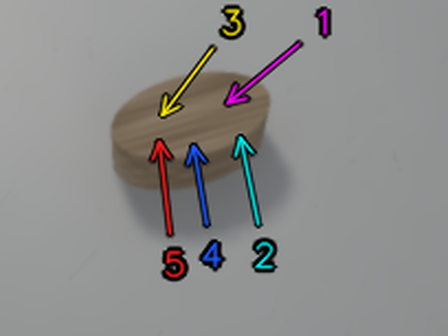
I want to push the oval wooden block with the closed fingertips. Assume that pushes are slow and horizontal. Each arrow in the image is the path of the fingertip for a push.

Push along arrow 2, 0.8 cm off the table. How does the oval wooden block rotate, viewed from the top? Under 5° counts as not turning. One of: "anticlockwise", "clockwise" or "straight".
anticlockwise
